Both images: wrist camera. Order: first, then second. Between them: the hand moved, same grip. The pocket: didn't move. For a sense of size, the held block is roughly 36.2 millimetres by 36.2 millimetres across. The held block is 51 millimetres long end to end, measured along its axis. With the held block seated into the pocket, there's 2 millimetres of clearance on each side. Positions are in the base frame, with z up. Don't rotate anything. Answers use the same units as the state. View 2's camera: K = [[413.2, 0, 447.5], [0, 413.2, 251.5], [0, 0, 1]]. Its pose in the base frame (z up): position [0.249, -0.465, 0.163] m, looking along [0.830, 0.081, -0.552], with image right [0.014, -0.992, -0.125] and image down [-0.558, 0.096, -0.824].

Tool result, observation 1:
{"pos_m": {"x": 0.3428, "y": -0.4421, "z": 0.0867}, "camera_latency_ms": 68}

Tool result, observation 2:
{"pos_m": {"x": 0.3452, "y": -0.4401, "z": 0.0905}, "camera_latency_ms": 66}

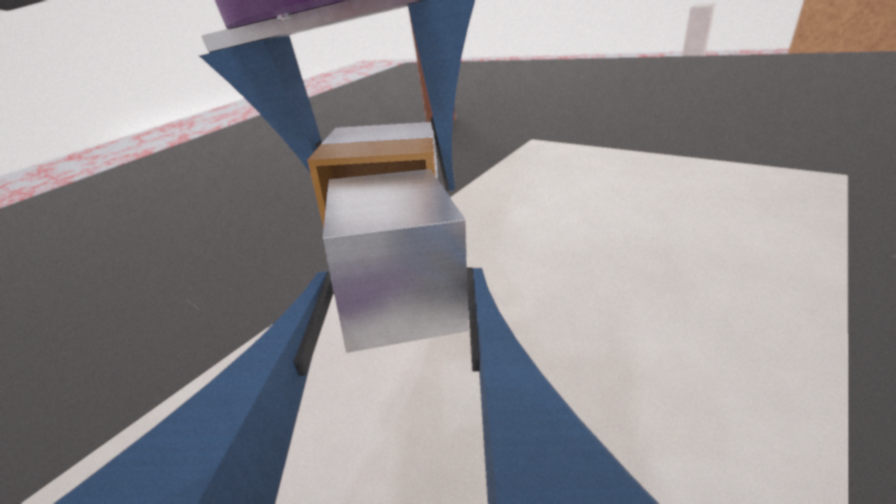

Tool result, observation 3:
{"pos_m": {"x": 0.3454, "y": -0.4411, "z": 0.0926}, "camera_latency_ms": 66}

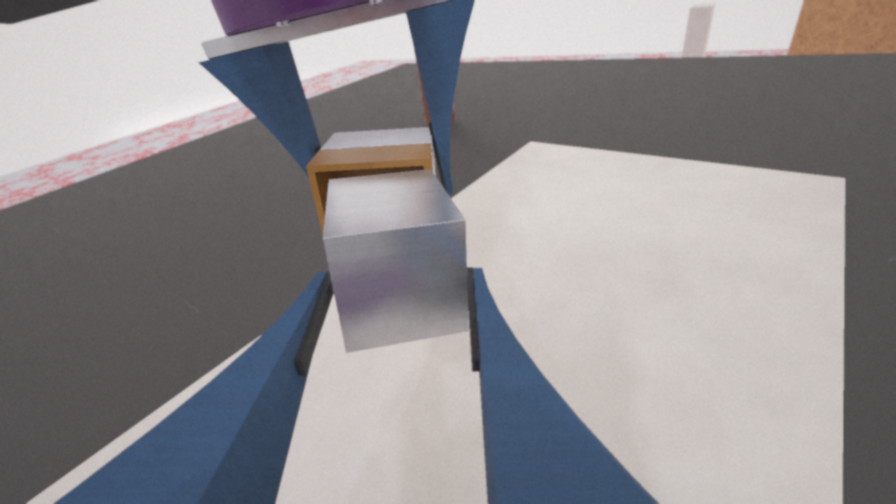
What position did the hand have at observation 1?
{"x": 0.3428, "y": -0.4421, "z": 0.0867}
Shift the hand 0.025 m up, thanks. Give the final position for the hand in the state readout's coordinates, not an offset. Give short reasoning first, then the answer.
Now at {"x": 0.3454, "y": -0.4411, "z": 0.0926}
Move by {"x": 0.0000, "y": 0.0000, "z": 0.0250}
x: 0.3454 + 0.0000 = 0.3454
y: -0.4411 + 0.0000 = -0.4411
z: 0.0926 + 0.0250 = 0.1176
Final answer: {"x": 0.3454, "y": -0.4411, "z": 0.1176}
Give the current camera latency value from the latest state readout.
66 ms
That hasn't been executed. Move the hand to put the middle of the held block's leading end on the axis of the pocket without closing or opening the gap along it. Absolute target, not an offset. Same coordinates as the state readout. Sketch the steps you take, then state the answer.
Now at {"x": 0.3454, "y": -0.4411, "z": 0.0926}
Move by {"x": -0.0002, "y": 0.0046, "z": -0.0009}
x: 0.3454 - 0.0002 = 0.3452
y: -0.4411 + 0.0046 = -0.4365
z: 0.0926 - 0.0009 = 0.0917
Final answer: {"x": 0.3452, "y": -0.4365, "z": 0.0917}
